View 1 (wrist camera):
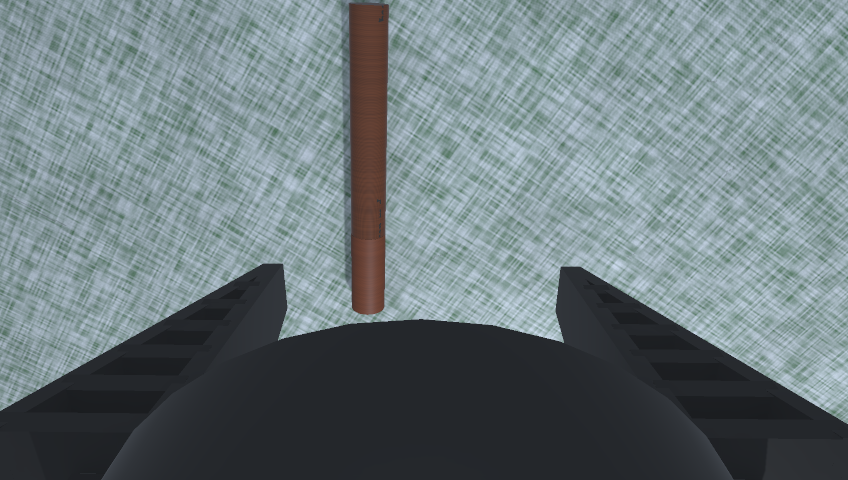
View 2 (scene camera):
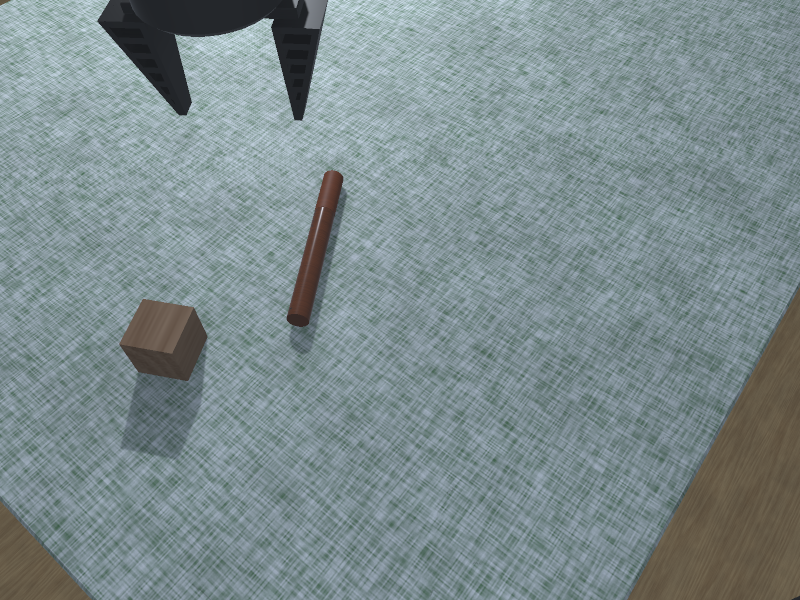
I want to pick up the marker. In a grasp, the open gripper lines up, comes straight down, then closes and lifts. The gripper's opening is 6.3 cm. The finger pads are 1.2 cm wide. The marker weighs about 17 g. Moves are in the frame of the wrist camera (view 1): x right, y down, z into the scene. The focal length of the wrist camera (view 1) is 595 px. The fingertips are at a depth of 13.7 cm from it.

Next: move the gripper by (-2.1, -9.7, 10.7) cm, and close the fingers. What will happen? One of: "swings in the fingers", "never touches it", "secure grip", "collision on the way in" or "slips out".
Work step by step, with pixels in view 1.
Open fingertips: (294, 30) and (447, 32)
Their height above the table: 0.5 cm
Way in: clear.
The fingers overlap it by 1.1 cm from their tips.
Width at the pads: 1.5 cm
Once gripped, the pads press on it head-on.
Weight: about 17 g
Center of mass: (368, 172), 6.0 cm horizontally from the middle of where it's gripped
The pads can hold that.
Answer: secure grip

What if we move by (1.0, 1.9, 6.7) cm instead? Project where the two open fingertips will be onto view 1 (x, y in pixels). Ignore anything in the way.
(360, 326) and (543, 328)

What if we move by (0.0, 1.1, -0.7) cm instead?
(278, 338) and (564, 341)

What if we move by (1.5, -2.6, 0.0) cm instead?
(351, 171) and (623, 174)

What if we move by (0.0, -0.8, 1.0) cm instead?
(294, 250) and (548, 252)

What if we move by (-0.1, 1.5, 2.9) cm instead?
(304, 330) and (529, 332)

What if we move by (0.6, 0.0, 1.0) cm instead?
(320, 283) and (574, 285)

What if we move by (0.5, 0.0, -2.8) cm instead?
(277, 297) and (618, 301)

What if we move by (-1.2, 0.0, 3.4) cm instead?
(272, 276) and (490, 279)
